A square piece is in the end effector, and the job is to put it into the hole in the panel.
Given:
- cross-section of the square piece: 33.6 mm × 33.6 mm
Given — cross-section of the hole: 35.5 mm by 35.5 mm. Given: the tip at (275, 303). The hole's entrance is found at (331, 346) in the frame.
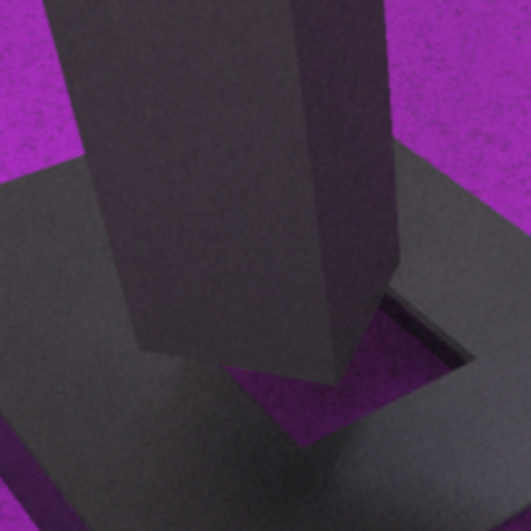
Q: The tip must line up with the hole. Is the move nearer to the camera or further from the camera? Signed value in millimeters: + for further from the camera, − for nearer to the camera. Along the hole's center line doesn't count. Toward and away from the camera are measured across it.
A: 4.5
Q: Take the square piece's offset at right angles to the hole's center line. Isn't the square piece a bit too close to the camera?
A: Yes
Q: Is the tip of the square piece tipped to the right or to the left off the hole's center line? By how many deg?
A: 0°
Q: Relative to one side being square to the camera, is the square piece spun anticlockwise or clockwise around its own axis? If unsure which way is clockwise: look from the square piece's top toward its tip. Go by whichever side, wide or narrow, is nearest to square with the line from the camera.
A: Clockwise
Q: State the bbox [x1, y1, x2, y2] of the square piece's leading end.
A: [139, 231, 400, 386]
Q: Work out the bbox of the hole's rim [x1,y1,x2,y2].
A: [195, 264, 470, 443]
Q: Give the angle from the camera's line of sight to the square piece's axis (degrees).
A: 52°
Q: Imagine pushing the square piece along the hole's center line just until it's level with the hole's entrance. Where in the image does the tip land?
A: (285, 368)
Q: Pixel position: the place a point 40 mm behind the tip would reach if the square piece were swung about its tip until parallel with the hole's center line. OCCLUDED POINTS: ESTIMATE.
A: (240, 79)
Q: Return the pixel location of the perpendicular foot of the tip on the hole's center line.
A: (324, 282)
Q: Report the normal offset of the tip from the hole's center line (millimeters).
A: 9.8 mm
